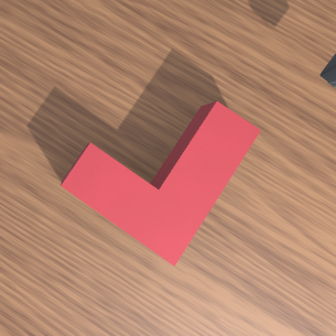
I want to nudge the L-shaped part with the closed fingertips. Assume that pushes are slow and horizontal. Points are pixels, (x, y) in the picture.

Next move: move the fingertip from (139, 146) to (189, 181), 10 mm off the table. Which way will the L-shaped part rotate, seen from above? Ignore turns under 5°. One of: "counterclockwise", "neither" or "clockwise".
clockwise

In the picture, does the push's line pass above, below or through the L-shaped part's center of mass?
Above it

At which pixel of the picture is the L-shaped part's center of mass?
(161, 181)

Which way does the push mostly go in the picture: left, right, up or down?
right
